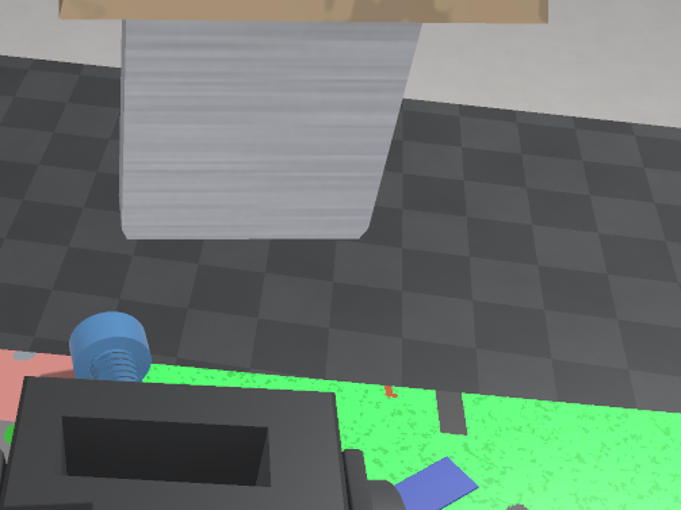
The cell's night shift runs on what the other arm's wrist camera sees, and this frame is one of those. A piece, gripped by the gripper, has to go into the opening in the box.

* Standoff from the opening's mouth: 28.9 mm
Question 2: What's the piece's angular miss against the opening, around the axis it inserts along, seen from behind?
6.6 degrees counterclockwise
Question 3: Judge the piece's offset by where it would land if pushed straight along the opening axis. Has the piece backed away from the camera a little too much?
Yes
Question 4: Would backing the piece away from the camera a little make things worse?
Yes
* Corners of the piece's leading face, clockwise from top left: (124, 207), (344, 206), (359, 238), (127, 239)
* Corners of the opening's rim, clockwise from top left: (61, 416), (268, 427), (271, 487), (52, 474)
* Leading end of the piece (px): (239, 222)
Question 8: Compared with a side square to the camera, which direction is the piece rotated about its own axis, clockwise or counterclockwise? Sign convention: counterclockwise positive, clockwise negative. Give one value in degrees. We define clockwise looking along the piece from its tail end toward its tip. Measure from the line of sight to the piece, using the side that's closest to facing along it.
12.2
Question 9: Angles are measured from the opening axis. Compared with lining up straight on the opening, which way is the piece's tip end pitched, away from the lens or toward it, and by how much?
Toward the lens, 5.9°
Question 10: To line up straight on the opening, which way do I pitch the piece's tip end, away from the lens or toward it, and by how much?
Away from the lens, 5.9°
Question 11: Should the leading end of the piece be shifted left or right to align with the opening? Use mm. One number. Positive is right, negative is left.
-5.4
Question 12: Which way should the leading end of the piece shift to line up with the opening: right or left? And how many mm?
5.4 mm left
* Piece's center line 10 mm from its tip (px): (255, 110)
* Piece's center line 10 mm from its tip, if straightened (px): (254, 116)
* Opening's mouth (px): (163, 450)
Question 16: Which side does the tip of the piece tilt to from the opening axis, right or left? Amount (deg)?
0.3 deg left
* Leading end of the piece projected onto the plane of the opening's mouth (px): (211, 431)
